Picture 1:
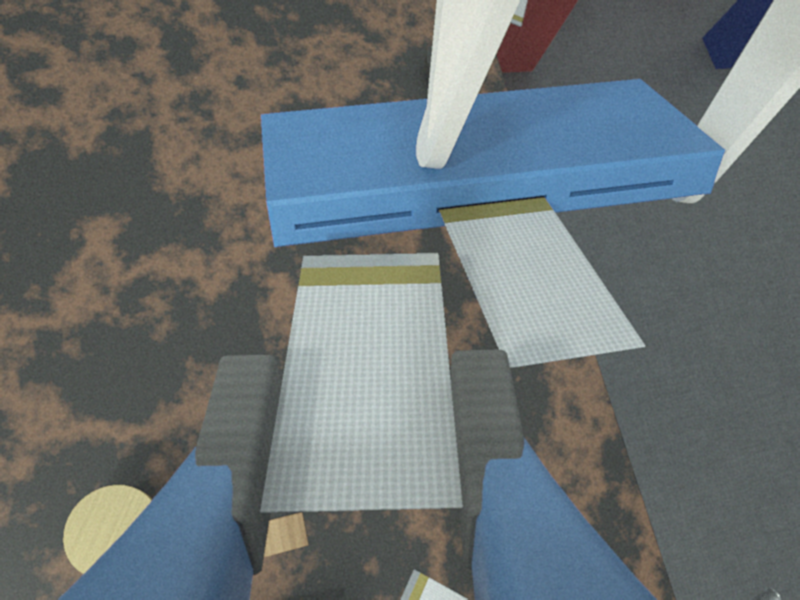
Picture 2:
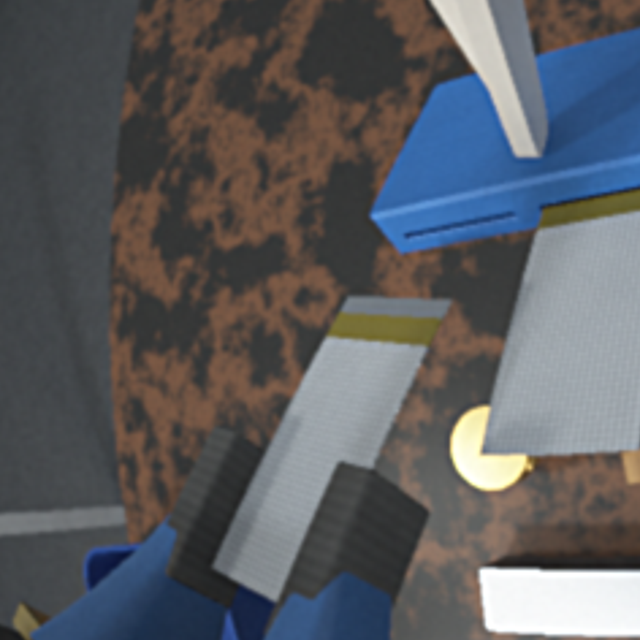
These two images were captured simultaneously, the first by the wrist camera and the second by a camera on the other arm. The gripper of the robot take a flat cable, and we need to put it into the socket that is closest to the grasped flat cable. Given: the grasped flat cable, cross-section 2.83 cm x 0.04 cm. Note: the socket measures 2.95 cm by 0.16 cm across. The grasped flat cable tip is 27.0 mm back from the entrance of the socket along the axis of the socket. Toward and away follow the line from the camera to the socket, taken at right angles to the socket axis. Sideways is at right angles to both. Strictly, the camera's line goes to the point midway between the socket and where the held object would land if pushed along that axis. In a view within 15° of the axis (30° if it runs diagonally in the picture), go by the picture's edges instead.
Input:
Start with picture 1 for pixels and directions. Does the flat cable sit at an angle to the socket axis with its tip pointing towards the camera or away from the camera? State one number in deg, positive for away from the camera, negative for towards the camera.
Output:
2

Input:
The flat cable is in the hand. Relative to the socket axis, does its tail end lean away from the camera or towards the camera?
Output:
towards

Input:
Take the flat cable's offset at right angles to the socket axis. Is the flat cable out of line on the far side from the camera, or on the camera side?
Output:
On the camera side, 8.8 mm.

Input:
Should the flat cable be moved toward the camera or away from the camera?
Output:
away from the camera

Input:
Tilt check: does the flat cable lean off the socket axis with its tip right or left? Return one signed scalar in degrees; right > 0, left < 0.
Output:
10

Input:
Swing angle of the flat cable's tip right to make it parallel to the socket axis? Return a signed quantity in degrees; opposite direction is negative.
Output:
-10
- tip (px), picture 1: (370, 255)
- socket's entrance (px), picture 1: (354, 220)
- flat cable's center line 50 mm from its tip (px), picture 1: (363, 452)
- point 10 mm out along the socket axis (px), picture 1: (360, 243)
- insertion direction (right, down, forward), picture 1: [-0.19, -0.63, 0.75]
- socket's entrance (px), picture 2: (457, 226)
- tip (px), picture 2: (396, 298)
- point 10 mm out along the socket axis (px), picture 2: (444, 261)
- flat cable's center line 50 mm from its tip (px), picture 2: (278, 539)
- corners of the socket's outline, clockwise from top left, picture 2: (404, 234), (512, 212), (516, 217), (407, 239)
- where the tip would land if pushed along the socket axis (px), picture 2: (437, 197)
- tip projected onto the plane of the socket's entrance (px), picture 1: (353, 189)

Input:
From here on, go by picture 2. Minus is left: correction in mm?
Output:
6.3 mm

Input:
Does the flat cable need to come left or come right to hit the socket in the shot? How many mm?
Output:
Right, 6.3 mm
